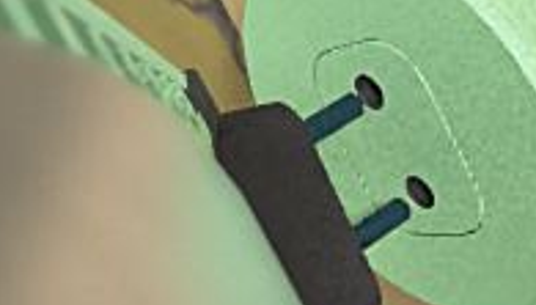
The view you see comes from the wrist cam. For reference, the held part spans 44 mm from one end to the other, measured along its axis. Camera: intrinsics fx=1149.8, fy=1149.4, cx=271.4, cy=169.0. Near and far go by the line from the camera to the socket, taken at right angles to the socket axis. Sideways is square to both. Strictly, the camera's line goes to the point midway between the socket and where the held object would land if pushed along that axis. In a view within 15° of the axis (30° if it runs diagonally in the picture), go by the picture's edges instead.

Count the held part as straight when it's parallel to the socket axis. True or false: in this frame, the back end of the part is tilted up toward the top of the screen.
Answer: True
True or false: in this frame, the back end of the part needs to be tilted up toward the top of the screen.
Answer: False
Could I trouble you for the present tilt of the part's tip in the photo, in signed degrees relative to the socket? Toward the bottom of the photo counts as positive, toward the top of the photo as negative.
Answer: +3°
